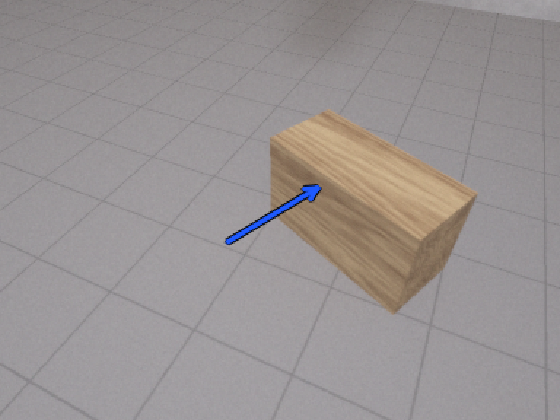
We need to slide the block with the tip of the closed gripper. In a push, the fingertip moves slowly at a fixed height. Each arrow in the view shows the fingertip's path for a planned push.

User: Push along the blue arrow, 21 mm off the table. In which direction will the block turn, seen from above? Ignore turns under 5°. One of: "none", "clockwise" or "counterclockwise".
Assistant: clockwise
